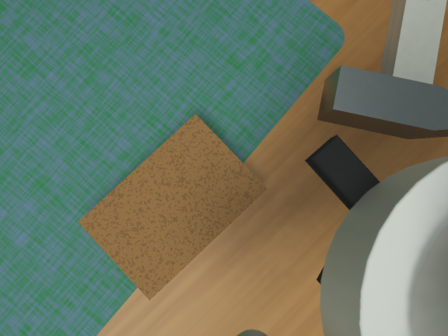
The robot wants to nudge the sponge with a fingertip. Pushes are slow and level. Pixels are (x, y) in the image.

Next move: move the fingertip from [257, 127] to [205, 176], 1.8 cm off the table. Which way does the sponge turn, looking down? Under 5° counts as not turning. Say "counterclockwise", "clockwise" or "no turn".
no turn
